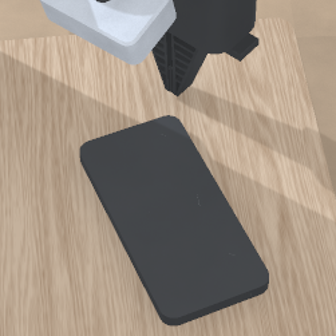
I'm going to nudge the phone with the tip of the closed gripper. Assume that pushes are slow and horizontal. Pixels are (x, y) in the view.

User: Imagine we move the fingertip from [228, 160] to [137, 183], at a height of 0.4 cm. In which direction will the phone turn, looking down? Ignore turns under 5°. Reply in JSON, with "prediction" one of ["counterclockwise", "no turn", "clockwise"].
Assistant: {"prediction": "counterclockwise"}

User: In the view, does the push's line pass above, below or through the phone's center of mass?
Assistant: Above it

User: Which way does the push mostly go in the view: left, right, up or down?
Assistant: left
